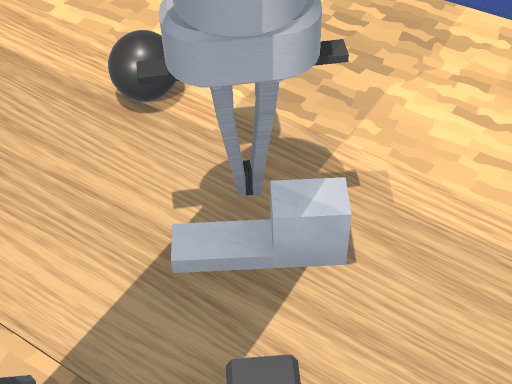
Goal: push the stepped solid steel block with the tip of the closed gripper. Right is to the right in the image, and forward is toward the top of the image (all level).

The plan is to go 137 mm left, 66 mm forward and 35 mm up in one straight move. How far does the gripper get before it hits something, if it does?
All the way
